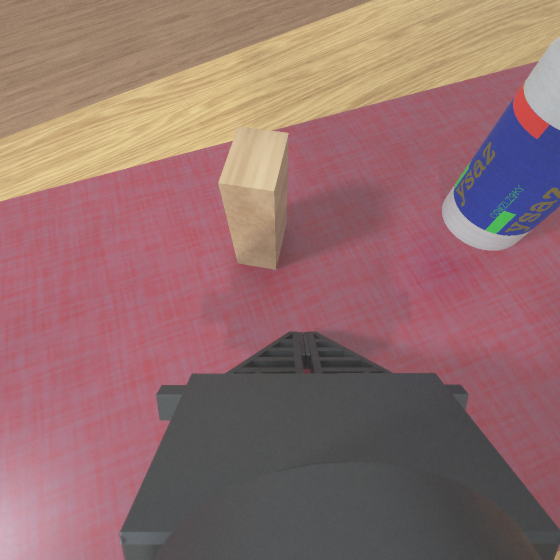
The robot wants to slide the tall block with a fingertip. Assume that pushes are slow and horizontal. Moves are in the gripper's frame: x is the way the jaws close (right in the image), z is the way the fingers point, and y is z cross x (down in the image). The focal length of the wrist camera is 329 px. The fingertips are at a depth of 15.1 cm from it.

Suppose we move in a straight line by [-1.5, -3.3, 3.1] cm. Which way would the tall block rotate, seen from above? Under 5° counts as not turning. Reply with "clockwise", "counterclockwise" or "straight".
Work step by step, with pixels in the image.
The push goes from [302, 338] to [270, 253].
In the image, it goes mostly up.
The center of mass is at [259, 207]. Projected to the push's height, it's at [261, 232].
The push's line passes through the center of mass.
Pushing up, through the center of mass, slides it with almost no turn.
Answer: straight
